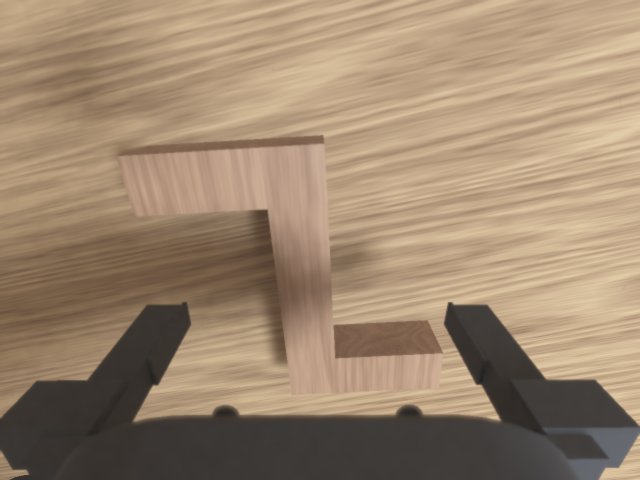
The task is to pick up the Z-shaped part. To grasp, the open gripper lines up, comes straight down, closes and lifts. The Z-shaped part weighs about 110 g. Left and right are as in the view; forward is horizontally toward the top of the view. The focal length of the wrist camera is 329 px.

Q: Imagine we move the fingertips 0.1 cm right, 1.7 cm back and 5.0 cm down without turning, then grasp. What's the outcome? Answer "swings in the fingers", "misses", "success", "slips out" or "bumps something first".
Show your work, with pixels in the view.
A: Open fingertips: (231, 279) and (409, 279)
Their height above the table: 1.3 cm
Way in: clear.
The fingers overlap it by 1.4 cm from their tips.
Width at the pads: 2.5 cm
Once gripped, the pads press on it head-on.
Weight: about 110 g
Center of mass: (306, 277), 0.2 cm horizontally from the middle of where it's gripped
The pads can hold that.
Answer: success

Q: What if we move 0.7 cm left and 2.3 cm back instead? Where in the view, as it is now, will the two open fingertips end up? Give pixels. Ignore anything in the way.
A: (181, 361) and (418, 360)

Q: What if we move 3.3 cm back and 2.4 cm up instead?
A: (180, 437) and (454, 437)

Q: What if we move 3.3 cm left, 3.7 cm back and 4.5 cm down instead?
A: (168, 316) and (342, 316)

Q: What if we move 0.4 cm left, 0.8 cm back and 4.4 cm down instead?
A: (214, 271) and (403, 271)

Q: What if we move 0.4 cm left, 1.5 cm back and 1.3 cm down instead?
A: (198, 324) and (420, 323)

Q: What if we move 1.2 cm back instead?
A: (194, 339) and (440, 339)

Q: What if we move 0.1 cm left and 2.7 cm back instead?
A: (197, 369) and (431, 368)
